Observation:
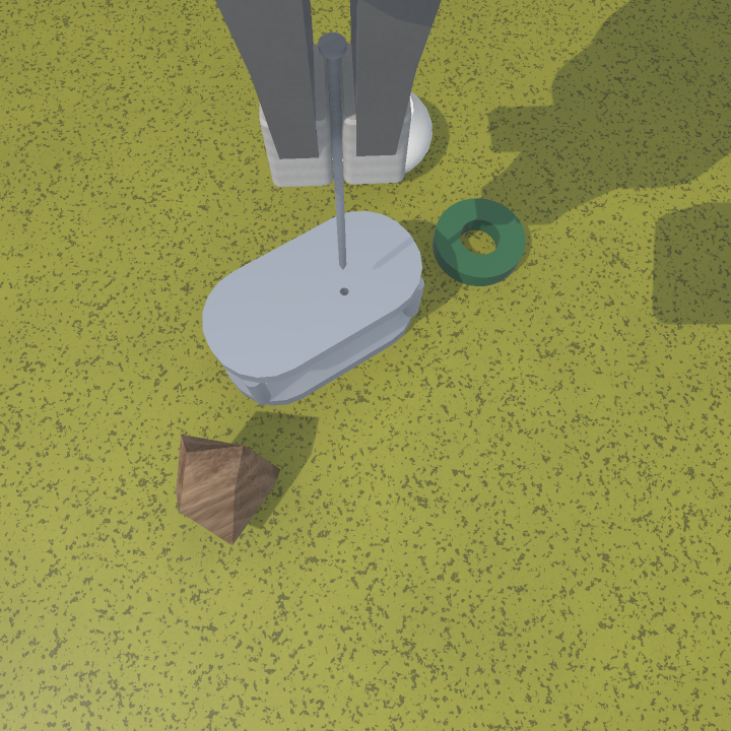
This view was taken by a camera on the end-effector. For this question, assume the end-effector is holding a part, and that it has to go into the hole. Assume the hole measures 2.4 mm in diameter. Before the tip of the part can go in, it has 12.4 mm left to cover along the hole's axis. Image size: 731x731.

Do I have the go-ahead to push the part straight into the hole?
Yes. It's lined up and straight, so slide it straight in.

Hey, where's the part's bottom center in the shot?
[343, 269]

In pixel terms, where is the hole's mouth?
[344, 291]

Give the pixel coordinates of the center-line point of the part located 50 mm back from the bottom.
[336, 135]

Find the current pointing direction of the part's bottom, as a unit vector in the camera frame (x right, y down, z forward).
[-0.01, 0.32, 0.95]

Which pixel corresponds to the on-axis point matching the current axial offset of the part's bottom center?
[343, 270]

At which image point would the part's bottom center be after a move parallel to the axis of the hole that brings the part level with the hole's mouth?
[344, 290]
